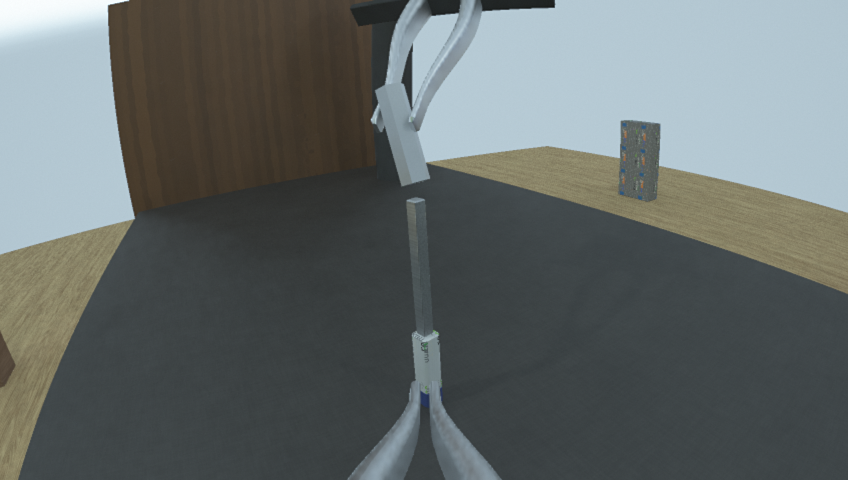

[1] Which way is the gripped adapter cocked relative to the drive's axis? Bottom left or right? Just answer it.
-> right

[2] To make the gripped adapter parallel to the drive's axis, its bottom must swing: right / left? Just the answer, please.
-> left

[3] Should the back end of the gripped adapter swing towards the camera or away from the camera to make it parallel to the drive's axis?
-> towards

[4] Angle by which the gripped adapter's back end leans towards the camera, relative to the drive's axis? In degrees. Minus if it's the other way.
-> -13

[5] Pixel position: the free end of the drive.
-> [415, 199]

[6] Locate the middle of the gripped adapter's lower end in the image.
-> [416, 183]

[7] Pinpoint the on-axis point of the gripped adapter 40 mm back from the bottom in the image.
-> [393, 100]

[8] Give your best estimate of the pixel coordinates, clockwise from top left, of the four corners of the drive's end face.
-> [407, 199], [416, 197], [423, 198], [414, 201]

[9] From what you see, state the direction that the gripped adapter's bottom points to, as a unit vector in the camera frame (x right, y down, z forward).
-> [0.27, 0.96, 0.12]

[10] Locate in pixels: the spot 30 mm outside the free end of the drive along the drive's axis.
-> [410, 133]

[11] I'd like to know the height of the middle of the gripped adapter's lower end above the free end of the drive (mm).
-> 6.5 mm

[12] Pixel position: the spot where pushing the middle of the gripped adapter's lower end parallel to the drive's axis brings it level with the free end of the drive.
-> [417, 196]

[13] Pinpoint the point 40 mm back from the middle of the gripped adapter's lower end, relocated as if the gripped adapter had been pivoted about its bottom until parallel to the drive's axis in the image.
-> [410, 95]

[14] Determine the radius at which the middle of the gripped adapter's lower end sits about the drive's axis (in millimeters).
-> 4.8 mm
